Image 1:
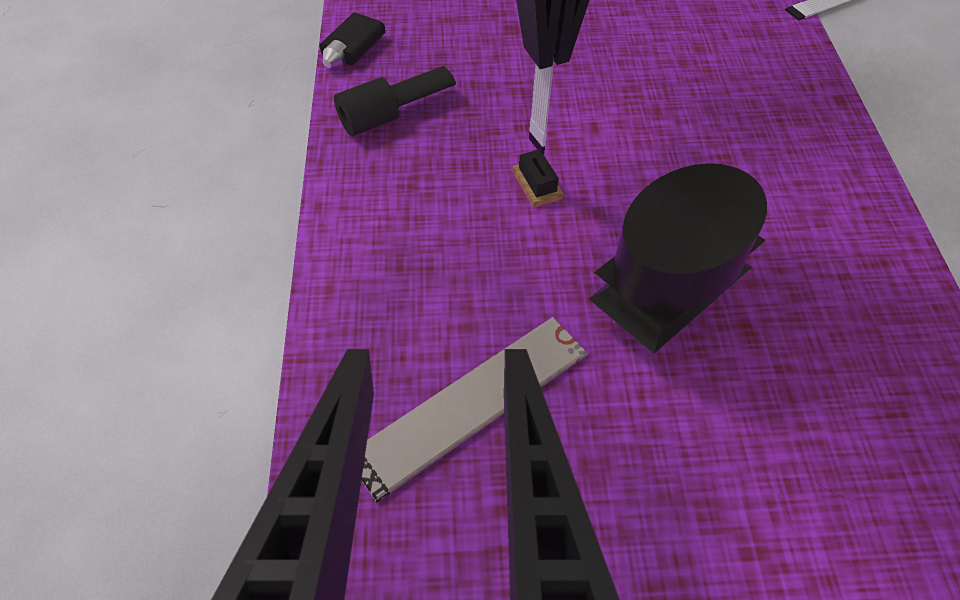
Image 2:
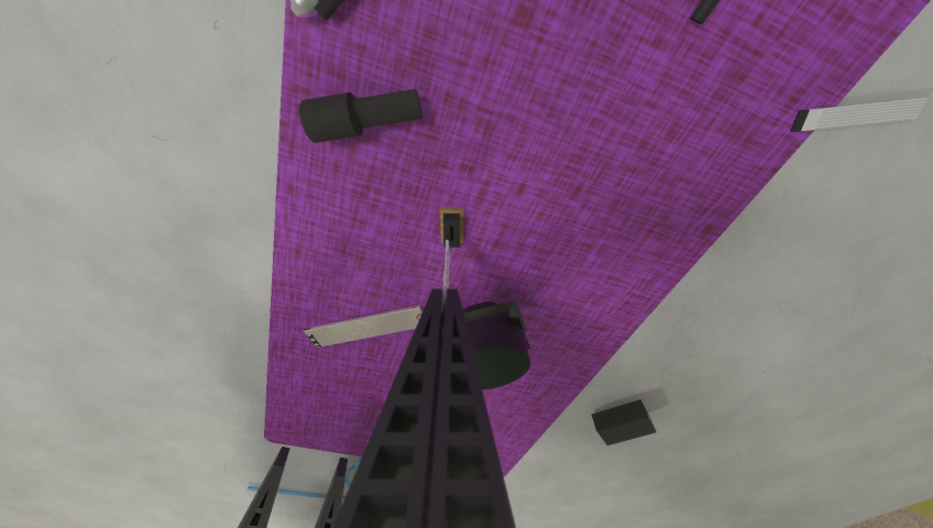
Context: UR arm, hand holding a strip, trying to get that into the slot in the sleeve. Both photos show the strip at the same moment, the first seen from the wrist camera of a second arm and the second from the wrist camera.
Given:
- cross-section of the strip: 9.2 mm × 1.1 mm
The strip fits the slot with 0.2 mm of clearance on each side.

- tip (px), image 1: (536, 146)
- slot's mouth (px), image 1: (538, 166)
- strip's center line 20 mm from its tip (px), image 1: (540, 103)
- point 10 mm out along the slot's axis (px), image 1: (540, 146)
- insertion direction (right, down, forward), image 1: [0.00, 0.57, 0.82]
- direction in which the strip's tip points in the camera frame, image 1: [-0.01, 0.56, 0.83]
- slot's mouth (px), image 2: (451, 234)
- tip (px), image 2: (448, 242)
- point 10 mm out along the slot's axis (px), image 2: (451, 244)
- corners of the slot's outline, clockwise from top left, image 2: (450, 226), (453, 226), (453, 241), (450, 241)
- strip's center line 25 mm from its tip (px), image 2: (446, 274)
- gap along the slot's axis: 9.7 mm
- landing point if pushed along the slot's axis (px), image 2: (449, 232)
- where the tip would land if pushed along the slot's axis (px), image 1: (534, 165)

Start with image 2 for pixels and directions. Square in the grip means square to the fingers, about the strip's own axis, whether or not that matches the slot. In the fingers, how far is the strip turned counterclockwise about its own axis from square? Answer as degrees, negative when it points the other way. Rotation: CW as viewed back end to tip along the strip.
5.8

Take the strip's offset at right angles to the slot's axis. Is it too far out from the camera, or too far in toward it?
Too far in toward the camera, 0.9 mm.

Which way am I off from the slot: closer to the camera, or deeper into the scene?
Closer to the camera.

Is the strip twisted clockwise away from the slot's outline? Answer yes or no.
No

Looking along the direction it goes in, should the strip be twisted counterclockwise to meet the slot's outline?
No.

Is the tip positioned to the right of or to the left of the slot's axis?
left

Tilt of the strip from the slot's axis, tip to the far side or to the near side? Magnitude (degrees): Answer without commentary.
0.9 deg to the near side
